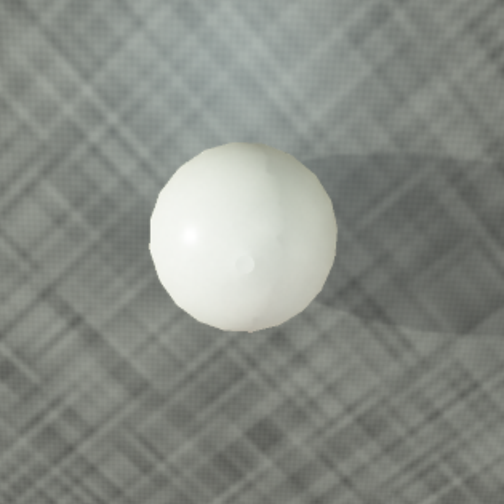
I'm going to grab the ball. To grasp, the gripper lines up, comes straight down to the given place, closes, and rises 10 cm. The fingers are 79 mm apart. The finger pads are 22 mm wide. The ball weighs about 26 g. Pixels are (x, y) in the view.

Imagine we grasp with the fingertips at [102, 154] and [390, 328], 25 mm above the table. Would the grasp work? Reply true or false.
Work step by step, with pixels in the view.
Way in: clear.
The fingers overlap it by 19 mm from their tips.
Width at the pads: 42 mm
Once gripped, the pads press on it about 10° from head-on.
Weight: about 26 g
Center of mass: [243, 238], 1 mm horizontally from the middle of where it's gripped
The pads can hold that.
Answer: true
